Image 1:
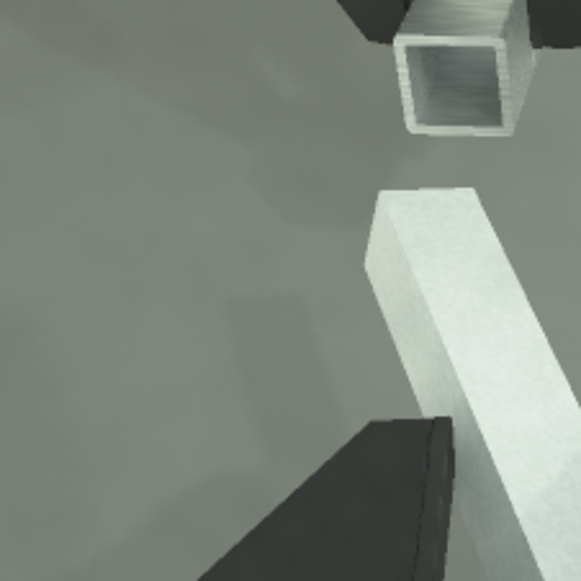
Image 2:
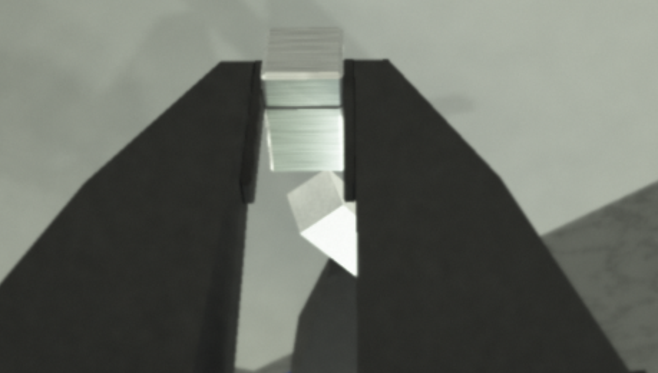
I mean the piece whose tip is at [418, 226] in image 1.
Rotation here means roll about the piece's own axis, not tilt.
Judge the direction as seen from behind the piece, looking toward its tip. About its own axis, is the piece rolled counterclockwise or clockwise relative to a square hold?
clockwise

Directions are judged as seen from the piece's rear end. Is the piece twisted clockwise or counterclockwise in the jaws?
clockwise
